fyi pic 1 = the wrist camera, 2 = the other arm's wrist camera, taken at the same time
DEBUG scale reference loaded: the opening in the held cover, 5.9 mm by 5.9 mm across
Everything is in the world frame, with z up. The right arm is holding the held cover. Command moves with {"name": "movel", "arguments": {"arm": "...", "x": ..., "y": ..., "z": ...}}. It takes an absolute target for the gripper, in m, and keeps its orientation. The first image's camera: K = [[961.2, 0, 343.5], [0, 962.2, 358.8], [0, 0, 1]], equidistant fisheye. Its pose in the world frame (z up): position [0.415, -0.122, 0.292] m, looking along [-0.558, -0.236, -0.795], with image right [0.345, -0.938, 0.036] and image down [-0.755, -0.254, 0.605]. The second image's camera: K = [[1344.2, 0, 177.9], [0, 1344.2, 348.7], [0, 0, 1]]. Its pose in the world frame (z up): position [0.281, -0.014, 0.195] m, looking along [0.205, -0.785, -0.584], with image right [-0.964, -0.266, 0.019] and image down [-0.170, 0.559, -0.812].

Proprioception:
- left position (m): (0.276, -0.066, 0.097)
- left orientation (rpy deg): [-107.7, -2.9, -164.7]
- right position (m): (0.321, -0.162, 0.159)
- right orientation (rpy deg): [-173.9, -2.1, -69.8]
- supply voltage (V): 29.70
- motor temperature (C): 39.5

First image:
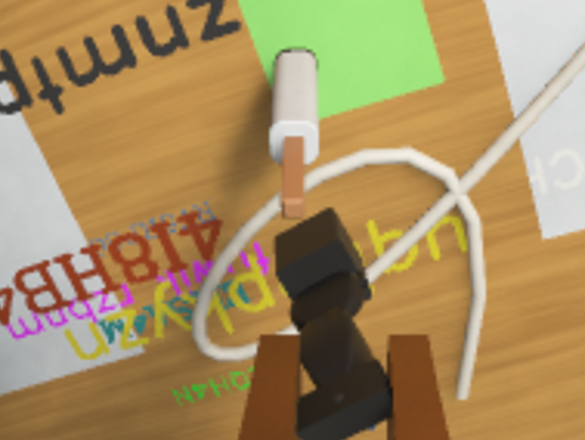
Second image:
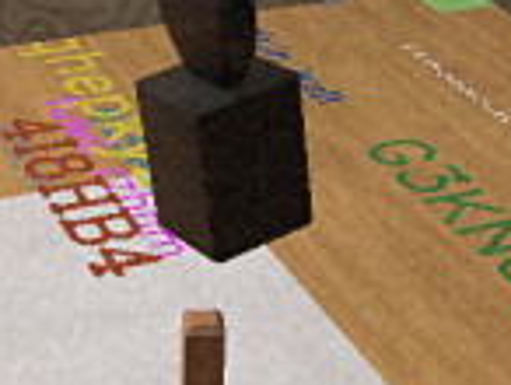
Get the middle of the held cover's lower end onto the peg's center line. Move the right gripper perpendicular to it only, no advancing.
{"name": "movel", "arguments": {"arm": "right", "x": 0.323, "y": -0.155, "z": 0.159}}
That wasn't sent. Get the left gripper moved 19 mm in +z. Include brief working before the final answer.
Now at (0.276, -0.066, 0.097)
Move by (0.000, 0.000, 0.019)
x: 0.276 + 0.000 = 0.276
y: -0.066 + 0.000 = -0.066
z: 0.097 + 0.019 = 0.116
Final answer: {"name": "movel", "arguments": {"arm": "left", "x": 0.276, "y": -0.066, "z": 0.116}}
